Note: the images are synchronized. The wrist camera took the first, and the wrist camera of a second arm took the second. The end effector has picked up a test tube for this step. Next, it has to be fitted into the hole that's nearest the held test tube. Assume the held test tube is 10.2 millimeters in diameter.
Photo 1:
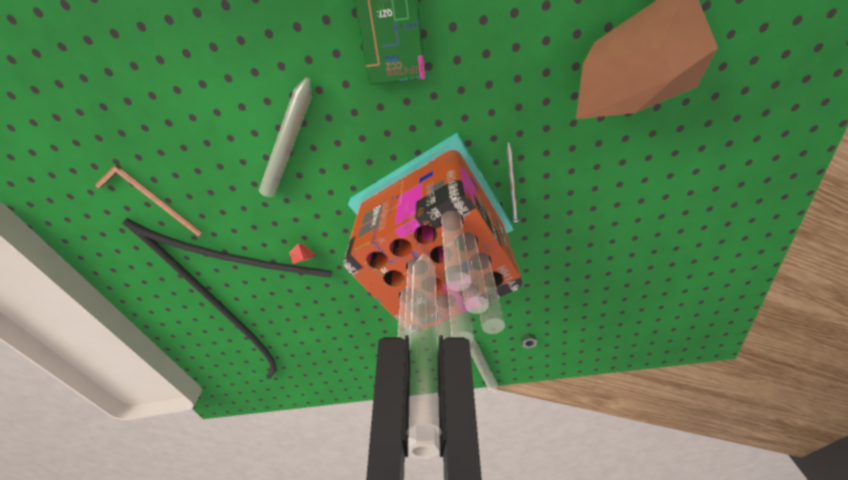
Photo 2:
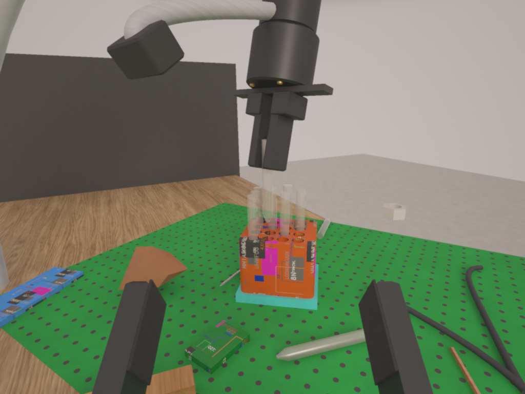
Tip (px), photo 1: (423, 255)
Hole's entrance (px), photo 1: (425, 234)
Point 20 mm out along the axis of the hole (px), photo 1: (425, 258)
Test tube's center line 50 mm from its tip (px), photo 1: (423, 338)
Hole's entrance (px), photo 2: (267, 238)
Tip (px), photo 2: (267, 222)
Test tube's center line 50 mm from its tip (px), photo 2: (267, 174)
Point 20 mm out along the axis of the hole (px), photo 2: (267, 220)
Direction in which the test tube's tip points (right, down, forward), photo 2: [0.02, 0.96, 0.28]
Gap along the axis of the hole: 18.5 mm
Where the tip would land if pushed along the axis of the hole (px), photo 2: (268, 238)
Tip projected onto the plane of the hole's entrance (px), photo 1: (423, 234)

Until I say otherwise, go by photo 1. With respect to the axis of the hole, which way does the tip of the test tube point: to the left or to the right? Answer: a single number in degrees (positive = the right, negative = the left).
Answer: 0

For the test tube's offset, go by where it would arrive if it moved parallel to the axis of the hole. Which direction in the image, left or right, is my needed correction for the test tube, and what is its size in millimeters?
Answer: Right, 0.8 mm

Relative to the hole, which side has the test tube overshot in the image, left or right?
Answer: Left

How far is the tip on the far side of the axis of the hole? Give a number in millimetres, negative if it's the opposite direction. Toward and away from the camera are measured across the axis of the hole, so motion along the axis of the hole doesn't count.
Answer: -0.4
